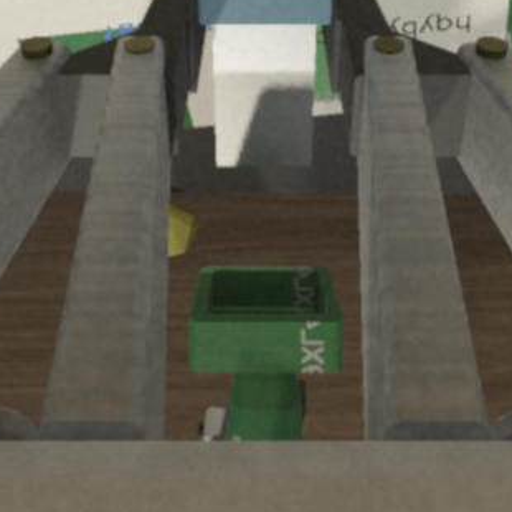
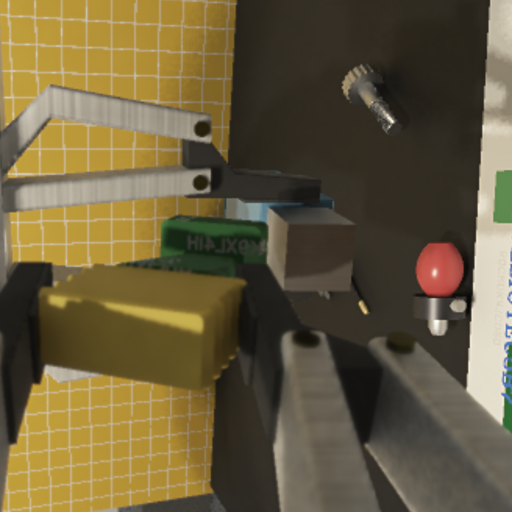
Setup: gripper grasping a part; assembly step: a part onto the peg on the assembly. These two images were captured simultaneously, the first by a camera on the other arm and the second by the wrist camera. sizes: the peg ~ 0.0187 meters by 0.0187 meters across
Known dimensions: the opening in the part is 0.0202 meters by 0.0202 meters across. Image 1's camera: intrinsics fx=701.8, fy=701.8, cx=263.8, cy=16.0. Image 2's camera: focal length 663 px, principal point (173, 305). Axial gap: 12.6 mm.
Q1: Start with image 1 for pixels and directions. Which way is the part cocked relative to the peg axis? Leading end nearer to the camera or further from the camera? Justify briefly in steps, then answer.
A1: Leading end at (265, 290)
20 mm back along its center line: (265, 402)
If it were straight, that would be at (265, 372)
The difference has a component of 36.8 px nearer to the camera
At about 4.73 px/mm, that's 36.8 / 4.73 = 7.8 mm
Its back end leans asin(7.8 / 20) = 23° that way, so its leading end points further from the camera
So: Further
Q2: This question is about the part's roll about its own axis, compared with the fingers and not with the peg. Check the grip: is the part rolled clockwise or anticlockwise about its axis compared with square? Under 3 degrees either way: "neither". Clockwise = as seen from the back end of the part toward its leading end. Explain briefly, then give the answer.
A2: Across its leading end, its midline runs from (195, 290) to (335, 290)
Square in the fingers, that would run from (195, 290) to (335, 290)
So it's rolled about 0°
So: neither
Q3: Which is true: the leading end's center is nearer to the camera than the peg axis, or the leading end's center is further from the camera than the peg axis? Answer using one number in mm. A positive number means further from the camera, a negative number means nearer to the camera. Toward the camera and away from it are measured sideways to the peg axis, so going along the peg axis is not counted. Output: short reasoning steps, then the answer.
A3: Image 1: leading end at (265, 290), peg at (264, 140)
Image 2: leading end at (218, 266), peg at (319, 258)
Let g be the gap along the axis, d the offset away from image 1's camera, and s the offset to the right in image 1
s ≈ 0.3 mm
In image 1 it looks 26.4 mm out along the axis: 0.84 g - 0.54 d = 26.4
In image 2 it looks -17.3 mm out along the axis: 0.33 g + 0.73 d - 0.6 s = -17.3
Solving: g = 12.7 mm, d = -29.2 mm
So: -29.2
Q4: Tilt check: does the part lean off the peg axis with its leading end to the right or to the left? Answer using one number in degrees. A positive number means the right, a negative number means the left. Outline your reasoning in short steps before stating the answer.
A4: Leading end at (265, 290)
20 mm back along its center line: (265, 402)
If it were straight, that would be at (265, 372)
The difference has a component of 0.3 px to the left
At about 5.44 px/mm, that's 0.3 / 5.44 = 0.1 mm
Its back end leans asin(0.1 / 20) = 0° that way
So: 0
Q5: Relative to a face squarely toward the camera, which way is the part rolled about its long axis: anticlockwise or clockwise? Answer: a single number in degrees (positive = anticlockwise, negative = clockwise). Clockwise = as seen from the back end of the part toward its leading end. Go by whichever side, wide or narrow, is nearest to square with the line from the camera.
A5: 0
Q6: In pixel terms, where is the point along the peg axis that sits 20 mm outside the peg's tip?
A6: (264, 217)
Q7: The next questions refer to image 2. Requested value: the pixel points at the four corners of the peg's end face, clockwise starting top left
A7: (288, 223), (356, 224), (350, 291), (283, 290)
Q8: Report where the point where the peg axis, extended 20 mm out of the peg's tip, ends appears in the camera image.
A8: (340, 276)
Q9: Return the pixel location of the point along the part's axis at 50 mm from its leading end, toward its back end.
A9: (140, 324)
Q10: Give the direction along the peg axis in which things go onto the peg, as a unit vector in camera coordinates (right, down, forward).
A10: [-0.04, -0.29, 0.96]
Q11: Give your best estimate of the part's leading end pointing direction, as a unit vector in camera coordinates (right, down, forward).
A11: [0.35, -0.27, 0.90]
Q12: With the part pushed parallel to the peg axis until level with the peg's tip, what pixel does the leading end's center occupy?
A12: (213, 255)
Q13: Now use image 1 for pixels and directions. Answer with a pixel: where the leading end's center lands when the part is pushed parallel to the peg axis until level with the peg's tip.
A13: (265, 233)
